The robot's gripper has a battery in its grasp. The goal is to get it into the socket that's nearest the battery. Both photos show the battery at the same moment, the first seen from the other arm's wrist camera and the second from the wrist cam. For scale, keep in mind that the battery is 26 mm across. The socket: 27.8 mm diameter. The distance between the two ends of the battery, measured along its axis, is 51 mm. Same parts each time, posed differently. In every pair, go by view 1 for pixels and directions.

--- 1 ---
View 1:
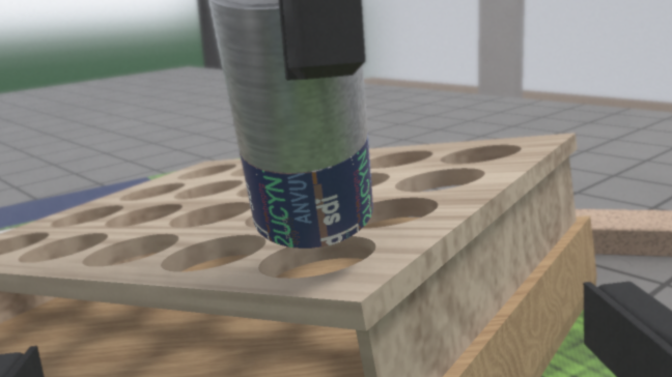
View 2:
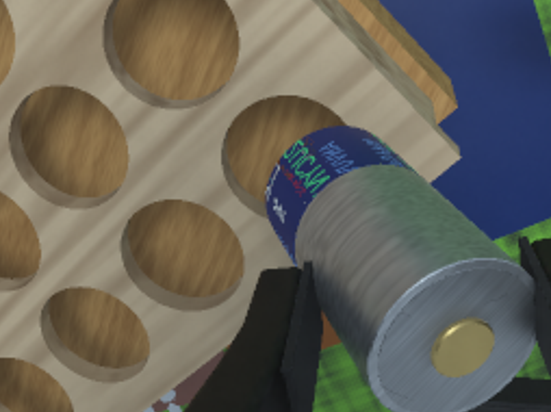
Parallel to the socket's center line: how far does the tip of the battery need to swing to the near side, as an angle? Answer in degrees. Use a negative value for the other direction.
22.4
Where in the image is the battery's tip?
(313, 211)
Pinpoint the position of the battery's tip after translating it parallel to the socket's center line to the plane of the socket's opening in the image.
(324, 267)

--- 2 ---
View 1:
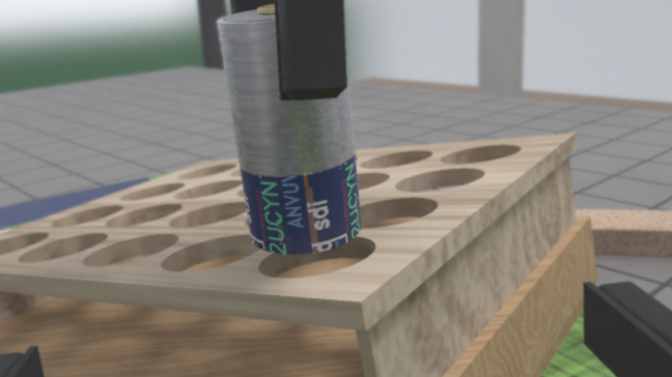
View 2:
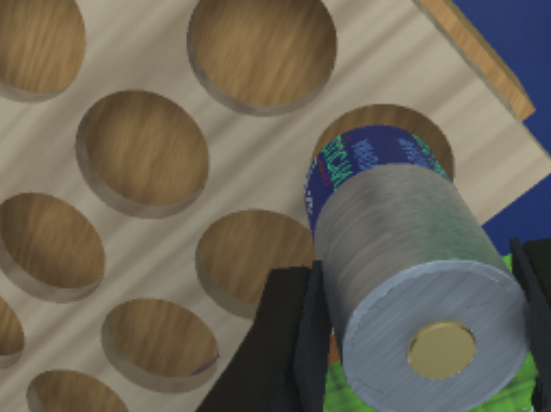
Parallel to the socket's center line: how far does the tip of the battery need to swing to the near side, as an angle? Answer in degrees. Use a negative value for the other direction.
8.7
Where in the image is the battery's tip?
(306, 231)
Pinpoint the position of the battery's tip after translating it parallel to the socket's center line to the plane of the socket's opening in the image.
(311, 254)

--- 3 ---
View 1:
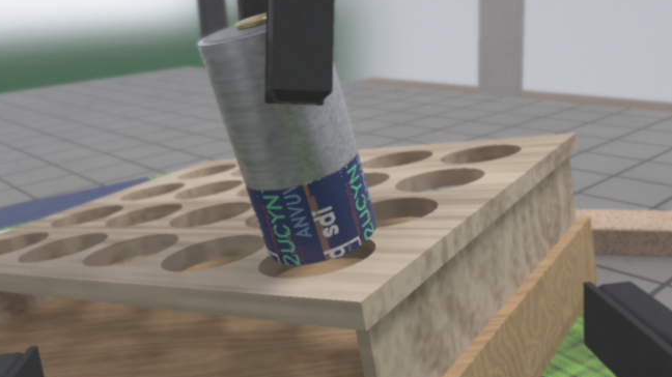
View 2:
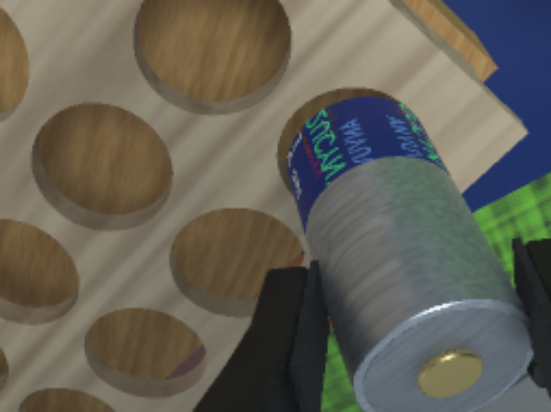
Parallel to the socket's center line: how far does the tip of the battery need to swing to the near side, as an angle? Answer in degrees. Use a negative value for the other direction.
8.7
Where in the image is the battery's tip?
(322, 237)
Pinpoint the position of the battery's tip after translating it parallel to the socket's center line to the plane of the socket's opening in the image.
(325, 254)

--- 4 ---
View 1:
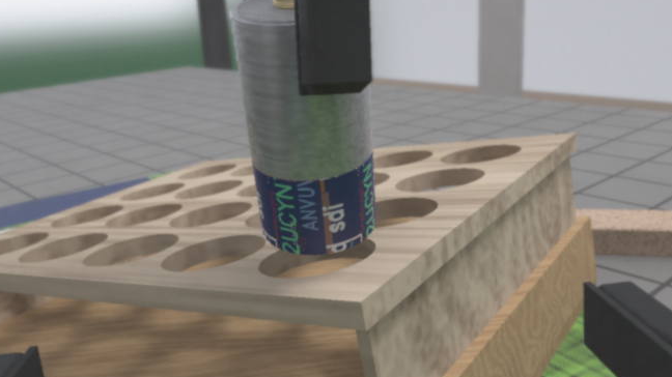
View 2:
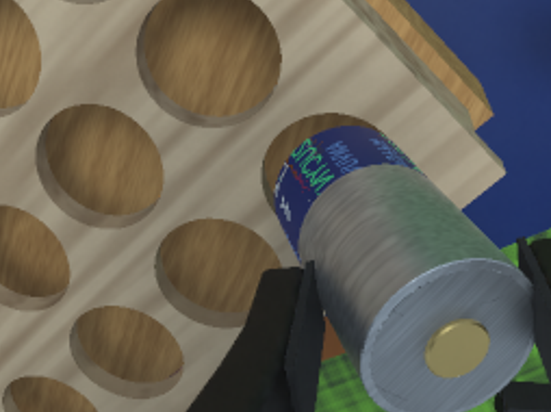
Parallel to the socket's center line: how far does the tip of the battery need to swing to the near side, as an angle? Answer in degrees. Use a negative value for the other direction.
18.0
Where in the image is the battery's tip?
(319, 223)
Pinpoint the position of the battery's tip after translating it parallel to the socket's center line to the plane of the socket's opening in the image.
(325, 256)
